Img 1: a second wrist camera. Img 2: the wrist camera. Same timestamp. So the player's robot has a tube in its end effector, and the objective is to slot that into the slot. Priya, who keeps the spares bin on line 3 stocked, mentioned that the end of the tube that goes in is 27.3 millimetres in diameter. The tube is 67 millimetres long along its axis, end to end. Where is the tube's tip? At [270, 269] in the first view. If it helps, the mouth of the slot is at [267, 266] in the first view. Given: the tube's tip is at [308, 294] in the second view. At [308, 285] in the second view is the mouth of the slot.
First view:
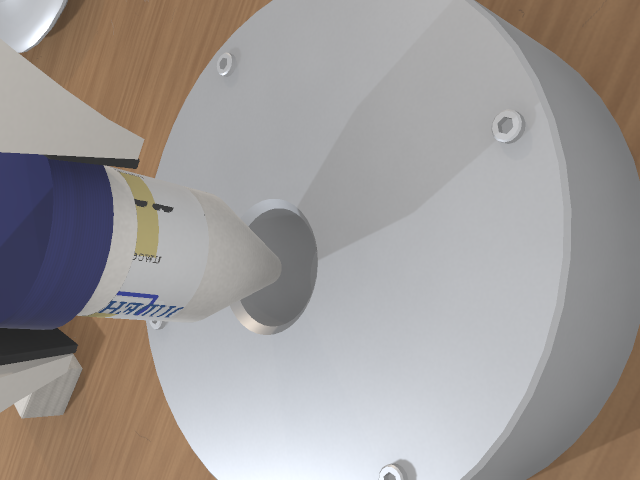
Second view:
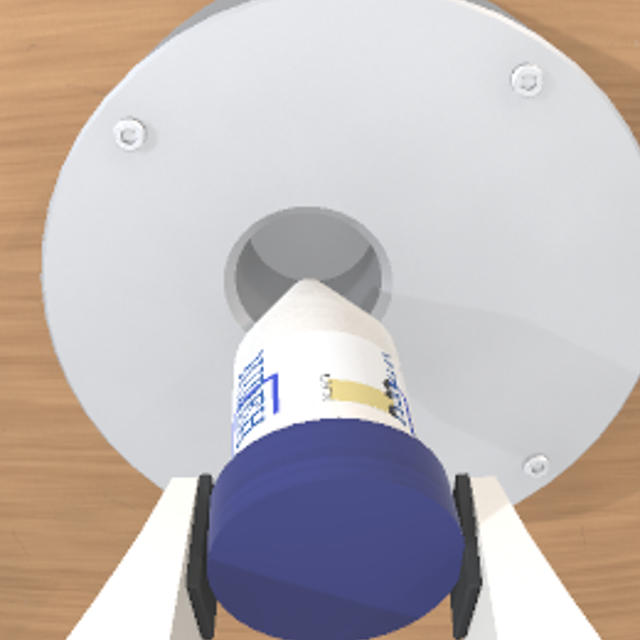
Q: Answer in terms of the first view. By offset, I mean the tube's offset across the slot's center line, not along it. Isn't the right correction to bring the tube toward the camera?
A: No

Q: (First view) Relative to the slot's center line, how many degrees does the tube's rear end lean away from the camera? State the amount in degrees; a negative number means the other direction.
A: -5

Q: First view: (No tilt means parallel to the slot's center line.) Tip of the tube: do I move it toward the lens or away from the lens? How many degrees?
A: Toward the lens, 5°

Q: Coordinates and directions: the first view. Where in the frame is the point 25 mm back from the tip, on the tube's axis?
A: [190, 256]

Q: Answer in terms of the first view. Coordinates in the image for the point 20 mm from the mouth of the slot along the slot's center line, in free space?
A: [200, 259]

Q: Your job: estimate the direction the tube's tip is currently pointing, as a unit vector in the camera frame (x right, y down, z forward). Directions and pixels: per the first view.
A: [0.60, 0.14, 0.78]

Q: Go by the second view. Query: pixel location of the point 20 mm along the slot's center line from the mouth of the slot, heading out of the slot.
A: [305, 339]

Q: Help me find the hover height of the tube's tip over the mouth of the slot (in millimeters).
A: 0.5

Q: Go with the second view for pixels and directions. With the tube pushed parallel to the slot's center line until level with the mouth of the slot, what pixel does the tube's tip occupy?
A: [308, 293]

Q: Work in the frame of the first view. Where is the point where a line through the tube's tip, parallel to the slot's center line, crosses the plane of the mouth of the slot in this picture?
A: [271, 269]

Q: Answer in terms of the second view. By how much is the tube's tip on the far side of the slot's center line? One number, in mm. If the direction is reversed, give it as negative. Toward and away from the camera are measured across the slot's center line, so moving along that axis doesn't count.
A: 1.6

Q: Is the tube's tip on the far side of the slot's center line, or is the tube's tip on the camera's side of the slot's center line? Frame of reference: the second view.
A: Far side
